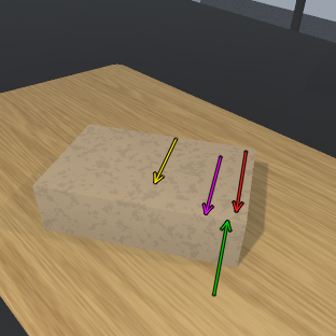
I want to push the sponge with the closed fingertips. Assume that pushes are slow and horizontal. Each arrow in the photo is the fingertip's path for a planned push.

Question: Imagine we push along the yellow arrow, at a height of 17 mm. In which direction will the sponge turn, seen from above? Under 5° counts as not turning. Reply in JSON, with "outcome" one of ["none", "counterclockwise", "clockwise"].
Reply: {"outcome": "none"}
